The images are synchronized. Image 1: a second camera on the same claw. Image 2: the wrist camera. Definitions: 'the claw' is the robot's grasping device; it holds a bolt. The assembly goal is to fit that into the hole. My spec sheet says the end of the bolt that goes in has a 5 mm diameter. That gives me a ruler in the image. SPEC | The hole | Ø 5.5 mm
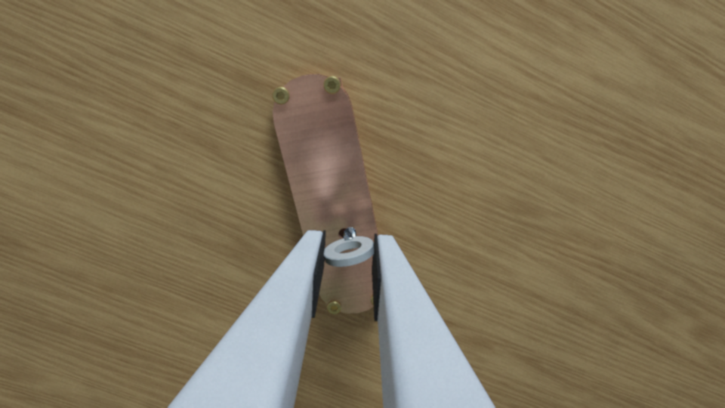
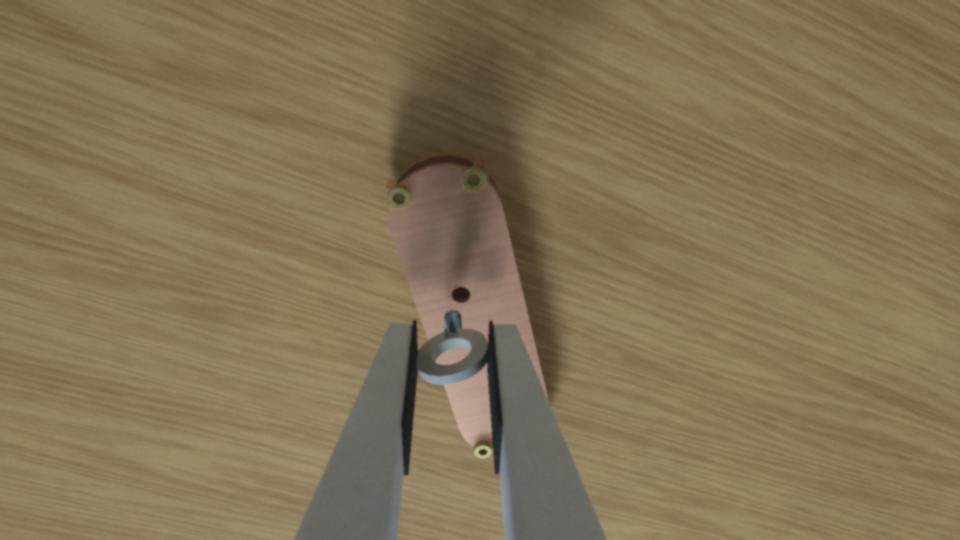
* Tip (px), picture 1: [350, 232]
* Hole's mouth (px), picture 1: [344, 234]
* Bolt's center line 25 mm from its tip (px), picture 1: [348, 259]
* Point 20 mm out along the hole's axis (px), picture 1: [342, 254]
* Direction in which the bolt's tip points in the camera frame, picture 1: [0.00, -0.32, 0.95]
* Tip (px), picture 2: [452, 316]
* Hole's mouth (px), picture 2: [460, 294]
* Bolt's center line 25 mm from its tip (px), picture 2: [452, 374]
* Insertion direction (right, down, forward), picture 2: [-0.04, -0.48, 0.87]
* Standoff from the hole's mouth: 6.1 mm
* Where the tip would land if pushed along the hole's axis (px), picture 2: [453, 304]
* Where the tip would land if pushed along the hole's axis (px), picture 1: [350, 227]
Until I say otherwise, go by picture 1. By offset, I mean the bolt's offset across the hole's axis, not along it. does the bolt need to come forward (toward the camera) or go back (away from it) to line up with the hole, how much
back, 3.4 mm
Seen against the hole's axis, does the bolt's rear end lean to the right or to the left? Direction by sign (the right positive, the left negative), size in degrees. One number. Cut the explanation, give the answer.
0
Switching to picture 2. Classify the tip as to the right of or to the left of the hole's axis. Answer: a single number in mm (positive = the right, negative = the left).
-2.3
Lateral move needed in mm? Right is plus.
2.3 mm
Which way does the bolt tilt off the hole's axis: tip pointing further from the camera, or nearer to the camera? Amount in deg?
0 degrees
